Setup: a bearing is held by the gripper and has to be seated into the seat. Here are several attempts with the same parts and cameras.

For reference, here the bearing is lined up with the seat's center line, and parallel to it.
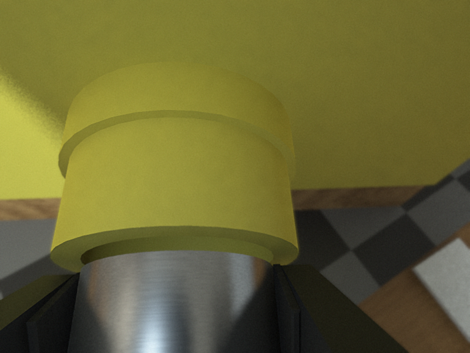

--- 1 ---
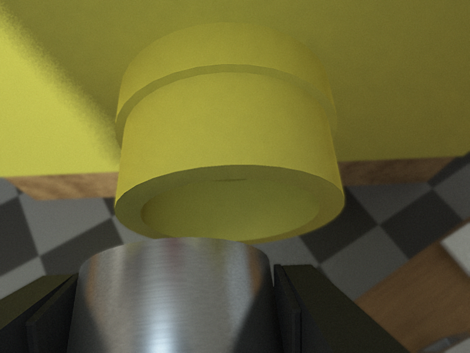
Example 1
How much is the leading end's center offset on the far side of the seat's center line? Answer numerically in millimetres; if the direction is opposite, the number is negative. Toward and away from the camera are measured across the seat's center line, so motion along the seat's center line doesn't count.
2

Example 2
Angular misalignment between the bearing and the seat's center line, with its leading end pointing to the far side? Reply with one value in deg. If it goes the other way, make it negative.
6.2

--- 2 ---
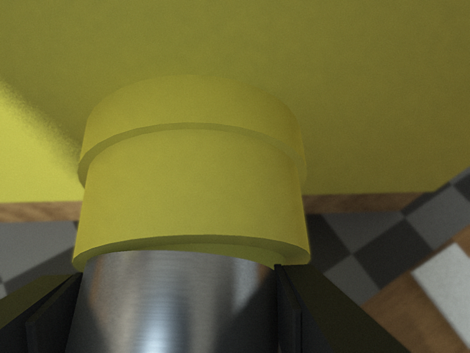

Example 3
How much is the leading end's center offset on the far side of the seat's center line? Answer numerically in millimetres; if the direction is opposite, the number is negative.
-2

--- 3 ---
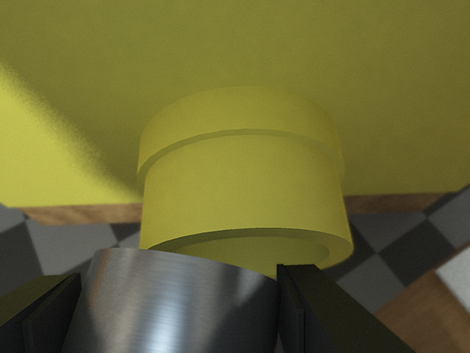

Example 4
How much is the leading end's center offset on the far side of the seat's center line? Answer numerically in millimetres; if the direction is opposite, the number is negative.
-8

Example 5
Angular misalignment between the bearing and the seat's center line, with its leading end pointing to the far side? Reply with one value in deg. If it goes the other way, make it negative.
-2.3

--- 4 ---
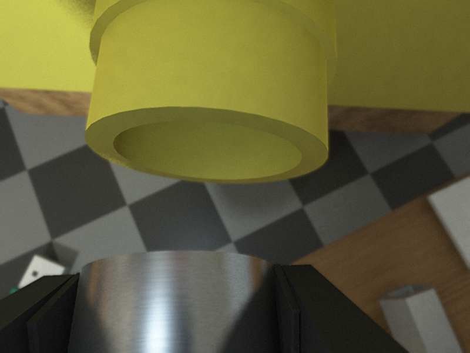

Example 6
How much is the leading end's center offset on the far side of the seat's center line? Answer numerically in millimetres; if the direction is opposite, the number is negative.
4

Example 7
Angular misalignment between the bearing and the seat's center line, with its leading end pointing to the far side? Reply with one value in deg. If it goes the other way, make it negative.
13.2

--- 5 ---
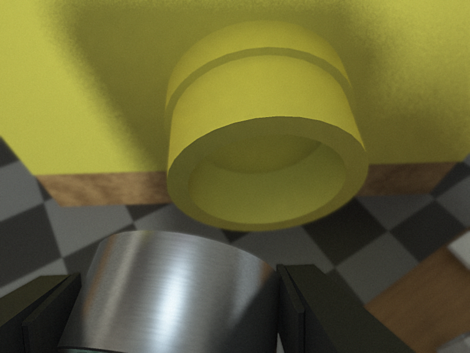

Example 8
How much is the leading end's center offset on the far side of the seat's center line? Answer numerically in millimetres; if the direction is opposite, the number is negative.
-1

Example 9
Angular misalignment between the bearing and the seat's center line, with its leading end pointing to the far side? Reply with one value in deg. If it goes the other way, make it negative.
0.5

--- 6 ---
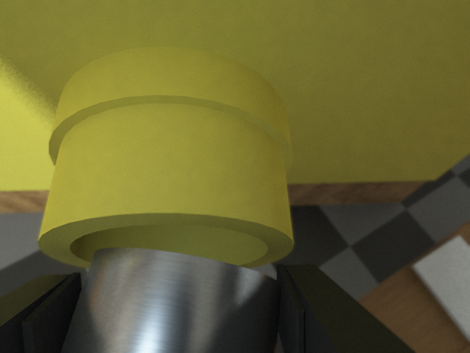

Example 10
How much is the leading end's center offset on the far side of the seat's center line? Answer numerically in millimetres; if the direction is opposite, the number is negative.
2

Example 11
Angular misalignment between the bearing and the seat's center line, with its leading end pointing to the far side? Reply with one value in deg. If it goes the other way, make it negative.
-1.9
